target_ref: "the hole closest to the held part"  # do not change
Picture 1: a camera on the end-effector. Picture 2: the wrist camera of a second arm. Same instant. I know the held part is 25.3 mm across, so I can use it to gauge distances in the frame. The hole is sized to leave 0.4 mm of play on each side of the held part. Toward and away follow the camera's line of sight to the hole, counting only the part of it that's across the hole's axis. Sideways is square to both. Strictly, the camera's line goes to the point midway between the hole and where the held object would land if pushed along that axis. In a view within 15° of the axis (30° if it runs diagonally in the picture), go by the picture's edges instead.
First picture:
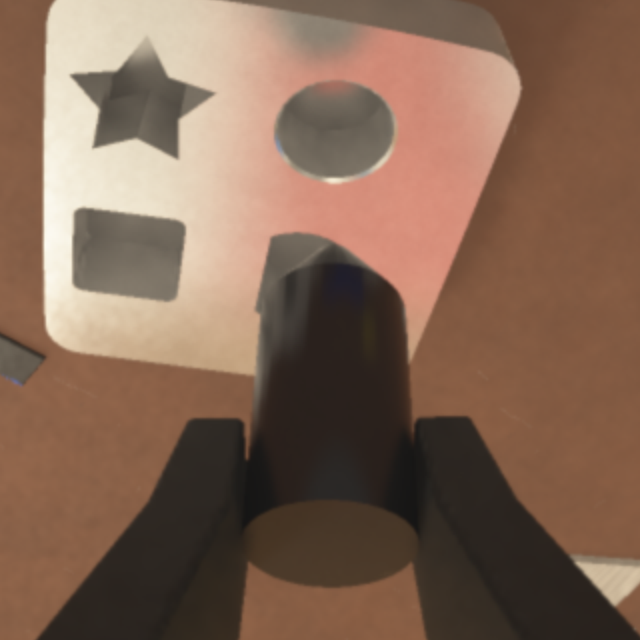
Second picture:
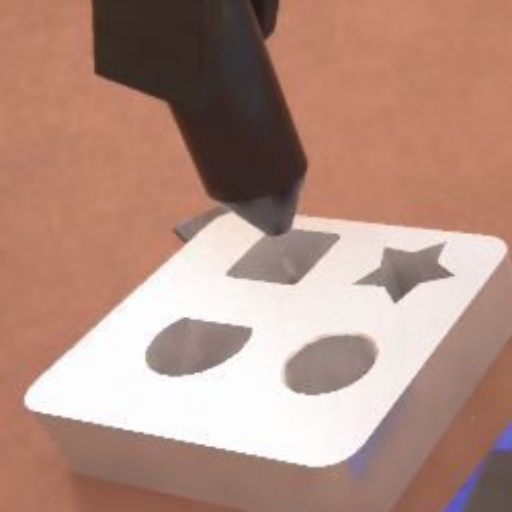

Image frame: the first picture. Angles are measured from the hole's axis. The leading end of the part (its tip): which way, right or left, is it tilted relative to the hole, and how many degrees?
Right, 2°

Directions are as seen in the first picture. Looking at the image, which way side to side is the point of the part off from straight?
Right

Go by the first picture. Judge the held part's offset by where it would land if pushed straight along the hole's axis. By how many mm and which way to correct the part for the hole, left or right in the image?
1.4 mm right

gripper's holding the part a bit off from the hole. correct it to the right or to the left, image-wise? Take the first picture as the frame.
to the right

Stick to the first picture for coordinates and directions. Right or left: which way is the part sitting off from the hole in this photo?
left
